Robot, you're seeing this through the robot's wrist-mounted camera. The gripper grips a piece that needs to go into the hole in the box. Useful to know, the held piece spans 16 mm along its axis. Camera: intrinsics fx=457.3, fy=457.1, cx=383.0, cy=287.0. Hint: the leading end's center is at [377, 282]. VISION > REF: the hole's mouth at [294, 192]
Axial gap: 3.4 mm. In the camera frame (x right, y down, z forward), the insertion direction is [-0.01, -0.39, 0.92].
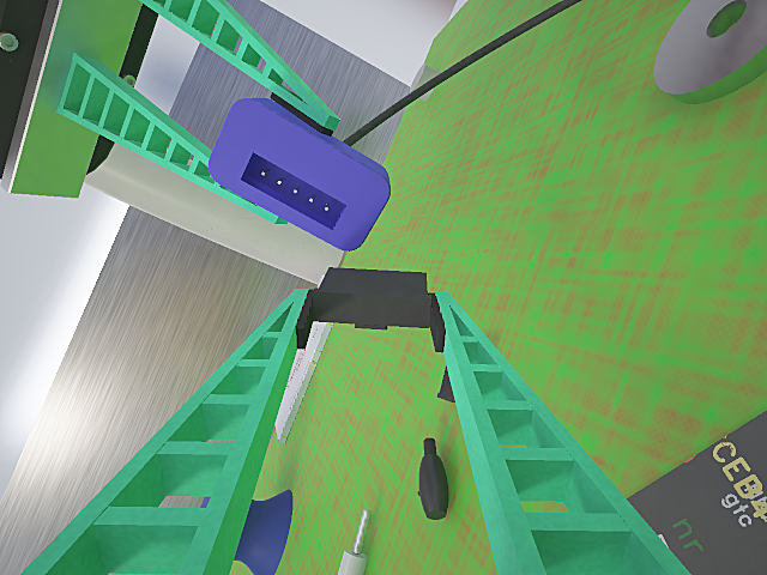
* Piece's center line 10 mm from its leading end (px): [373, 298]
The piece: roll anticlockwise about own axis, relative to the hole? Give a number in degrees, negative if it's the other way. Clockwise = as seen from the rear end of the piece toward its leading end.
+28
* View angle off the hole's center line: 15°
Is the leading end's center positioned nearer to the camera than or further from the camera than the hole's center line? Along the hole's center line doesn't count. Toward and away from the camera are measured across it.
Further
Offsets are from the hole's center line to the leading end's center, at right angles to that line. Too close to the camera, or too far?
Too far.
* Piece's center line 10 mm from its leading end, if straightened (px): [377, 298]
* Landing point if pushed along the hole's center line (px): [377, 276]
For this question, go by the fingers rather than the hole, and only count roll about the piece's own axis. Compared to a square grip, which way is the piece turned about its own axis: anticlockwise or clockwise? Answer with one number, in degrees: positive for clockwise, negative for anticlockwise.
0
